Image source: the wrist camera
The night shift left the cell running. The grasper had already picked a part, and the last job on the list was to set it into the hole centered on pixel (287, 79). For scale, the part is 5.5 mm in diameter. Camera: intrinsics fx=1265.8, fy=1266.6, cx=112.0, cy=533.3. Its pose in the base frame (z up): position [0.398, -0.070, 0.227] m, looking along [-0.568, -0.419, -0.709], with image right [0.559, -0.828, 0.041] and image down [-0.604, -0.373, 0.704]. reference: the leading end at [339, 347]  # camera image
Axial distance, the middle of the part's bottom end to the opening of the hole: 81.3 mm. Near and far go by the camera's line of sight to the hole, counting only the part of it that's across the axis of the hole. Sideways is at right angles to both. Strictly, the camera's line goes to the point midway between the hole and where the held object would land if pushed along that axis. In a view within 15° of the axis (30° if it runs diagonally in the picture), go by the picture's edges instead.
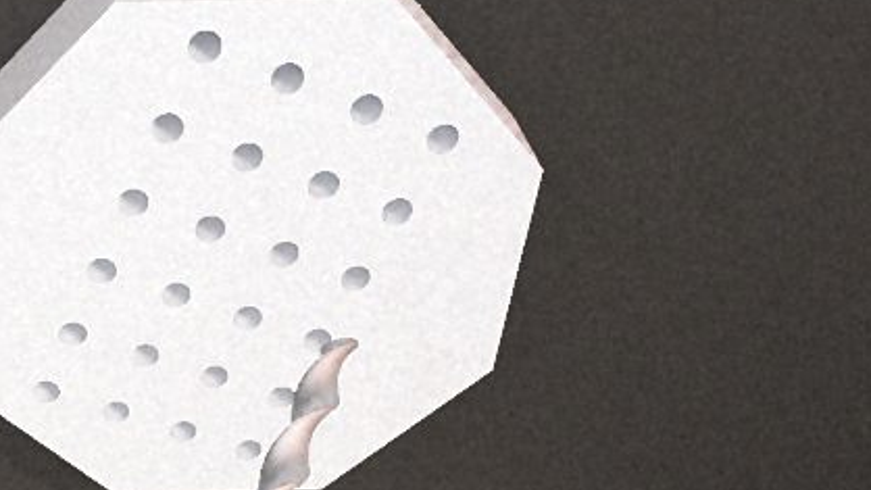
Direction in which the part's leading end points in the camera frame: [0.36, -0.66, 0.66]
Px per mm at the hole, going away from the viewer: 5.4
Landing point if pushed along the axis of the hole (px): [259, 63]
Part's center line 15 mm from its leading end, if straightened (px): [360, 423]

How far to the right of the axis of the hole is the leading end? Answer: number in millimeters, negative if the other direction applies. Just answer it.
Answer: -3.8

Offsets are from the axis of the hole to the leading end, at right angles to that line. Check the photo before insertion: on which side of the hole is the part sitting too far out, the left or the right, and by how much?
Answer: The left, 3.8 mm

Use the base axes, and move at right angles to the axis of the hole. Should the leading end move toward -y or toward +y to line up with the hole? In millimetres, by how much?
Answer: 5.9 mm -y

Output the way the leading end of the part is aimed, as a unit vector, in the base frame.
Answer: [0.22, -0.33, -0.92]

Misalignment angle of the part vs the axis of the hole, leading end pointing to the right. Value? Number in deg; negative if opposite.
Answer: 22

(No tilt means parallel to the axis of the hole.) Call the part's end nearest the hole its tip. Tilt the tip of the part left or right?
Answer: Left

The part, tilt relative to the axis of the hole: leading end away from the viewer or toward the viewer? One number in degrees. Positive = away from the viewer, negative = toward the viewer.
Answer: 9

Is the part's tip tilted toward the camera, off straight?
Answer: No.

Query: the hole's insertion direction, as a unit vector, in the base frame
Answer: [0.00, 0.00, -1.00]

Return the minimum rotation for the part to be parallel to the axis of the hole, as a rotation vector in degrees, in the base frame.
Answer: [20, 13, 0]

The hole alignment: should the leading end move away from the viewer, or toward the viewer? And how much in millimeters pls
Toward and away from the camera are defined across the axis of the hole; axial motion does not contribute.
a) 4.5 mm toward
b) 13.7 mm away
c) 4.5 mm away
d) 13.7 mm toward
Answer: c
